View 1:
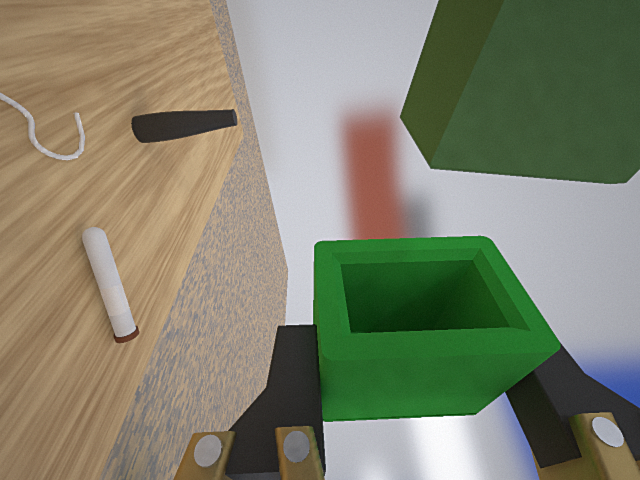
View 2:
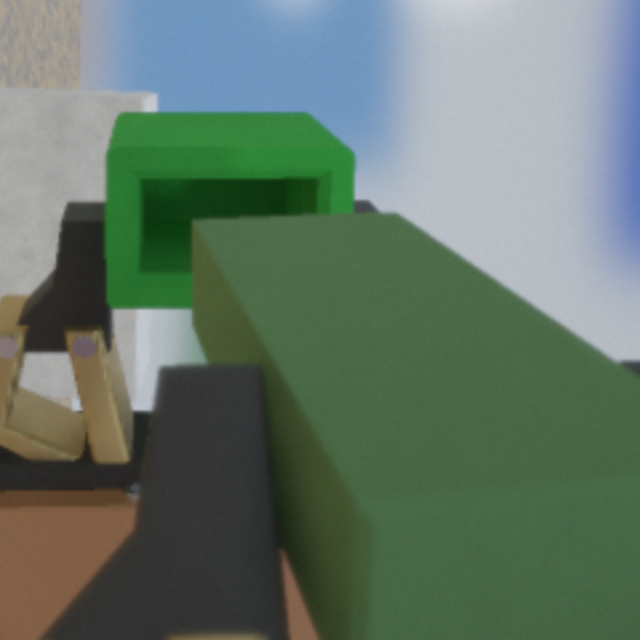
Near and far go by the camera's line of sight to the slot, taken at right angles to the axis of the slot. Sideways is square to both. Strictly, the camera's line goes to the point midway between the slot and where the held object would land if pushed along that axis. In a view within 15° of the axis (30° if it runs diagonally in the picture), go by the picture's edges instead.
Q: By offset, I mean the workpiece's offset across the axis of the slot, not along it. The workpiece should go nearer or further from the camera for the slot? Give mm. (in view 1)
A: Nearer, 7 mm.

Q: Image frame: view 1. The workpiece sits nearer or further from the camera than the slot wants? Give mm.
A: Further, 7 mm.

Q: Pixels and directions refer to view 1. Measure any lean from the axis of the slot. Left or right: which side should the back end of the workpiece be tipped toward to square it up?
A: Left

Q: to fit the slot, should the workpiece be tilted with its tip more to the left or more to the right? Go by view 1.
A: right

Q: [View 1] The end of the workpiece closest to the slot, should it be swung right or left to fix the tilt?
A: It should be swung right.

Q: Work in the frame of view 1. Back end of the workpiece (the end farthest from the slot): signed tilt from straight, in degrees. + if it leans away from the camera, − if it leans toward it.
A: 4°

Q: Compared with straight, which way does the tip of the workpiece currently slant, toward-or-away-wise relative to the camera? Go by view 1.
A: Toward the camera

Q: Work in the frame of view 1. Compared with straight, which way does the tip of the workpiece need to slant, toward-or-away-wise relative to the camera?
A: Away from the camera

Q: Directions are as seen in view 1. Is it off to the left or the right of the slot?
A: right

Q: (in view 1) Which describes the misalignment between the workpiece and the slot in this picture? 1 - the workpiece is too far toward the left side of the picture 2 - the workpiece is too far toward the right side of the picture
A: 2

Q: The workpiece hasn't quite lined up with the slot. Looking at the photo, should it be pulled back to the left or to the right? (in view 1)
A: It should be pulled back to the left.
